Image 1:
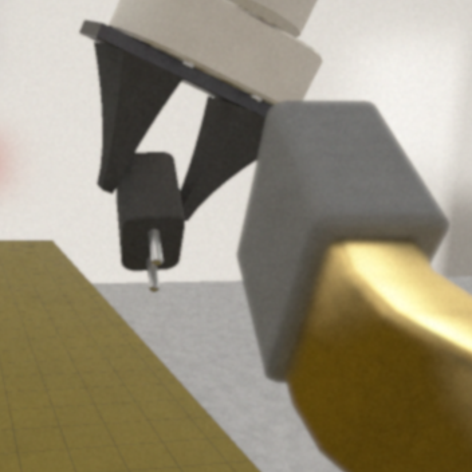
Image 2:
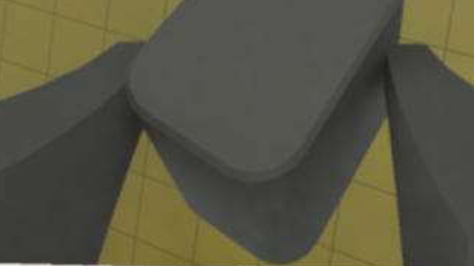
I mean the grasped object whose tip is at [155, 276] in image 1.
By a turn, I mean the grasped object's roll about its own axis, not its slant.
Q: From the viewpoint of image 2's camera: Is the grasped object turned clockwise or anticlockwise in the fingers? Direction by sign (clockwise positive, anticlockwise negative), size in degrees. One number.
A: 30.5

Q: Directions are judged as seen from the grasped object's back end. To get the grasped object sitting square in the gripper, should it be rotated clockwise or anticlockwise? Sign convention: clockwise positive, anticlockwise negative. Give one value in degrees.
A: -30.5

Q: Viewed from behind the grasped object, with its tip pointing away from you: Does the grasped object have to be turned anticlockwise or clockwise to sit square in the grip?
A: anticlockwise

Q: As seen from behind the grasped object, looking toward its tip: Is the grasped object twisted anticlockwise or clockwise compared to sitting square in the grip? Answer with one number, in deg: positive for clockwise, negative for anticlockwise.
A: 30.5

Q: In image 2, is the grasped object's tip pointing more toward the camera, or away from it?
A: away
